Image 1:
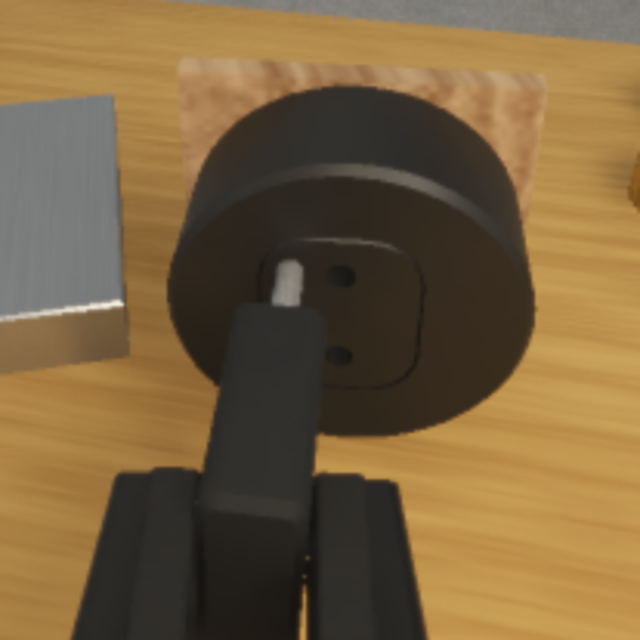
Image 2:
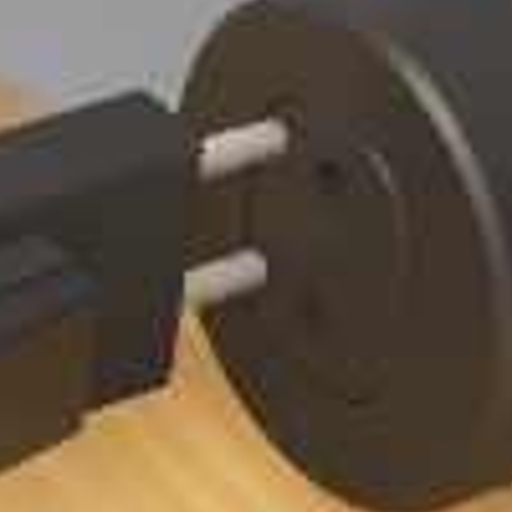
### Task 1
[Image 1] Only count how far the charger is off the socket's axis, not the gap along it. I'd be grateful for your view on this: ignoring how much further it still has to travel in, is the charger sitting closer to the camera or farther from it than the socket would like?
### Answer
closer

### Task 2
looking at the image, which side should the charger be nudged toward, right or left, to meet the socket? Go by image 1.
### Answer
right

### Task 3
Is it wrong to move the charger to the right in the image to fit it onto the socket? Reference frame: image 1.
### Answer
No
